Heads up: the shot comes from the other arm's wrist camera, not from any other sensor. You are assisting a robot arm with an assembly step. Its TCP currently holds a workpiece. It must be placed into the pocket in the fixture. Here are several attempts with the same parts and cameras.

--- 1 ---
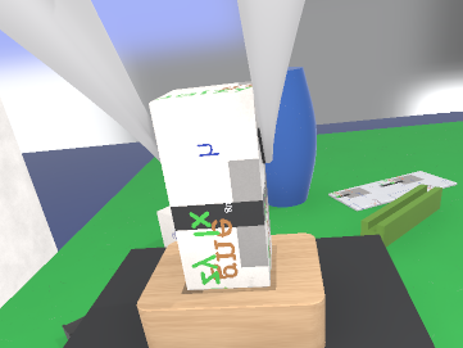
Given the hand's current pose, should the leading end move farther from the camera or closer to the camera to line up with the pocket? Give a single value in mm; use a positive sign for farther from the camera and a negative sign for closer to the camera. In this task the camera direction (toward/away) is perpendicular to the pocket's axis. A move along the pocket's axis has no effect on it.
0

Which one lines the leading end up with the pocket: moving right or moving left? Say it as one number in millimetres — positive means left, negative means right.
0

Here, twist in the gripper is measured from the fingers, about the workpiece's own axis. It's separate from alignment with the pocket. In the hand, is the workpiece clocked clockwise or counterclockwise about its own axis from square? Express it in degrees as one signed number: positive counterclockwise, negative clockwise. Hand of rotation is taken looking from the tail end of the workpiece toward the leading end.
0

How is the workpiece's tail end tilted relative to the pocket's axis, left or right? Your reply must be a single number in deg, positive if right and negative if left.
0

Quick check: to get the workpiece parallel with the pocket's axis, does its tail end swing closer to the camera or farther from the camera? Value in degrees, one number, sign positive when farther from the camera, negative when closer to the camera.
0
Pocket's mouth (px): (232, 267)

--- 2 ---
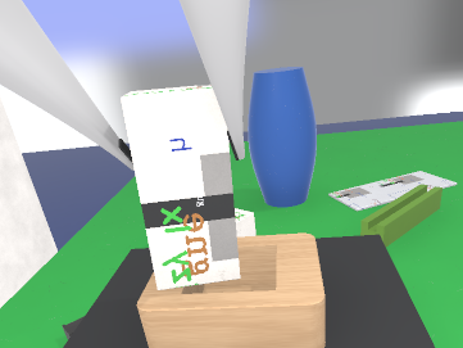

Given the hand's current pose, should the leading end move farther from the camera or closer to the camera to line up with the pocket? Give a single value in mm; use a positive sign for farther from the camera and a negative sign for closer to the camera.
-5

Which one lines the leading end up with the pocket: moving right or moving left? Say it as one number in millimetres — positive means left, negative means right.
-18

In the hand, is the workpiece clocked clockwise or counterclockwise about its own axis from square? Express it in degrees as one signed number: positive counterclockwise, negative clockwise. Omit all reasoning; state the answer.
14

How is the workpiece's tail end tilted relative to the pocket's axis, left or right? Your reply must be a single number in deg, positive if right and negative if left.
2

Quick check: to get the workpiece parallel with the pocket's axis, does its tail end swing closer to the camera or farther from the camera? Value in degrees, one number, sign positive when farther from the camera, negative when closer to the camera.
-2
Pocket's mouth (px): (232, 267)

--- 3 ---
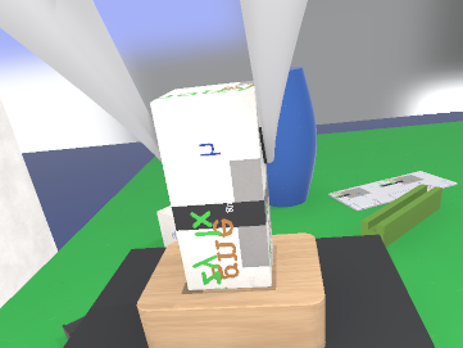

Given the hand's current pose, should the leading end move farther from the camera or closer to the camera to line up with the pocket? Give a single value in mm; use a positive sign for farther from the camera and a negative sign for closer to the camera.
1

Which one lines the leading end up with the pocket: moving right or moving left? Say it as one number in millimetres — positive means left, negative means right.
1

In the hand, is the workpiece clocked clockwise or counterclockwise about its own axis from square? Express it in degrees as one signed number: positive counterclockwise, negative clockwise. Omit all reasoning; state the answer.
0

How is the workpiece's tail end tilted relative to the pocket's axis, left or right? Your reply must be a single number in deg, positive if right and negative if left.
0

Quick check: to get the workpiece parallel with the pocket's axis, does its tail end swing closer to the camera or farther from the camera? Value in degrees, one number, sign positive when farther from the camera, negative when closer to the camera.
0
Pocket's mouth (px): (232, 267)

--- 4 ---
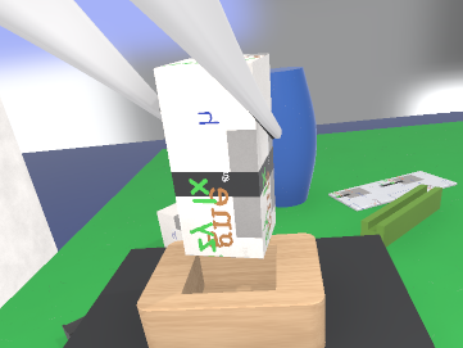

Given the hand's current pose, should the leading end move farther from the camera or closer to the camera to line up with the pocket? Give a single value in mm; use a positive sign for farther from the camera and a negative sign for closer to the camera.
-12

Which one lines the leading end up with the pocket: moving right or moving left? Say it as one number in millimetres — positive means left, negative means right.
2

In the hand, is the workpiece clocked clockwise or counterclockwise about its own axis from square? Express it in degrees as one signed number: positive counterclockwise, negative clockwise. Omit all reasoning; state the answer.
27

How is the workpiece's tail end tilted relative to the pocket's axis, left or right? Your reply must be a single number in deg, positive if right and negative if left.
2

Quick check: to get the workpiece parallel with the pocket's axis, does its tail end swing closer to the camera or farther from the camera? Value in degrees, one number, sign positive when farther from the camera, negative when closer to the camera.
2
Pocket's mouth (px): (232, 267)

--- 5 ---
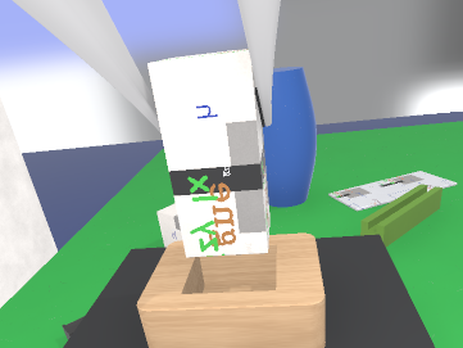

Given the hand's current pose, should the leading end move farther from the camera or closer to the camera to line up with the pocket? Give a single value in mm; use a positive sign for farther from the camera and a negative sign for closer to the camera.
-9

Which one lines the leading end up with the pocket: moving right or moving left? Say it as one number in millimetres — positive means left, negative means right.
1

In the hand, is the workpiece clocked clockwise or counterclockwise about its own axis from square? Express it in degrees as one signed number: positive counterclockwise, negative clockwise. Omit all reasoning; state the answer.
0

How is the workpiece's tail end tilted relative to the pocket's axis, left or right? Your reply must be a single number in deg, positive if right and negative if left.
0

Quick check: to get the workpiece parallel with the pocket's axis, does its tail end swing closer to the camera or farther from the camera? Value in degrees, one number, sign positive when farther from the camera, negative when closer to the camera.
0
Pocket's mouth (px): (232, 267)

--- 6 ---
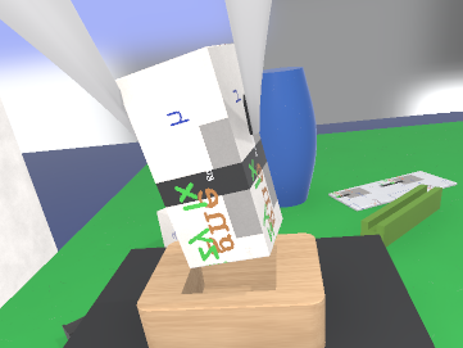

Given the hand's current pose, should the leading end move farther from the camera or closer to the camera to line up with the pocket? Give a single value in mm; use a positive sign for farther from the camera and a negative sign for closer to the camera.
1

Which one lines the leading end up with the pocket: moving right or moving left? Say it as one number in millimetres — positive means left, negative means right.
5

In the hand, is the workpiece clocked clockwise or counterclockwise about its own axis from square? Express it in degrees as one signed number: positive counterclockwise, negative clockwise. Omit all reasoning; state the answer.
-9

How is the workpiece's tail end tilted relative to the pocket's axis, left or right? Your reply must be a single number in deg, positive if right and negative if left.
-10

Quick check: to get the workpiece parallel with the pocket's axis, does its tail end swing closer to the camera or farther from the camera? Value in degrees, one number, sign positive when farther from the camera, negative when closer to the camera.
-4
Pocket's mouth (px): (232, 267)

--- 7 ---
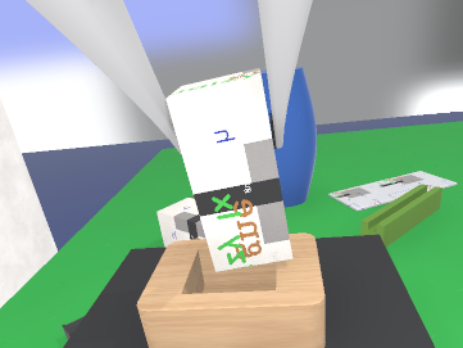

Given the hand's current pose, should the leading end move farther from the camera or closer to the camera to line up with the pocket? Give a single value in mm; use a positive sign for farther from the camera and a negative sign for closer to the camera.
-15

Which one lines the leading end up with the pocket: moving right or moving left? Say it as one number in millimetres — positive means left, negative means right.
12

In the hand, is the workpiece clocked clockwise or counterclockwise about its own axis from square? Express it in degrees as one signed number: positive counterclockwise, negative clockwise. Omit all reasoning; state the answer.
3

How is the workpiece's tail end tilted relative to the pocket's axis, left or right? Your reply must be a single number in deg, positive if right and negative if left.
-6

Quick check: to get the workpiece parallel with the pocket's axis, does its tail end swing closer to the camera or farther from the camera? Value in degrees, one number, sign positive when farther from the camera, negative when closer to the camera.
0
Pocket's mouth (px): (232, 267)

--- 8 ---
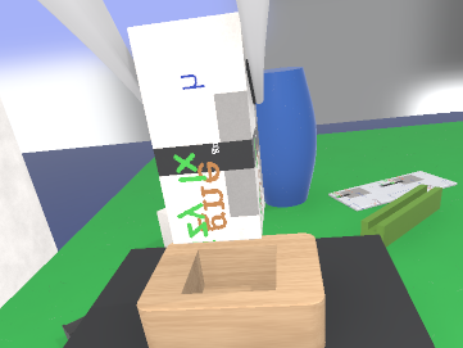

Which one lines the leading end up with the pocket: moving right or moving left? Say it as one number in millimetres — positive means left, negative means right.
-2

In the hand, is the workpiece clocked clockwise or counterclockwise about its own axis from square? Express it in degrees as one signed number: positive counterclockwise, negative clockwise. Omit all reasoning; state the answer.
0

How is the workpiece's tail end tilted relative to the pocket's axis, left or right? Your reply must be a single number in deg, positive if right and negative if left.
0

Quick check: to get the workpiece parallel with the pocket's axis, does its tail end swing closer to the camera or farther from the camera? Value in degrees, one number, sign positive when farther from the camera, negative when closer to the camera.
0
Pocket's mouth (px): (232, 267)
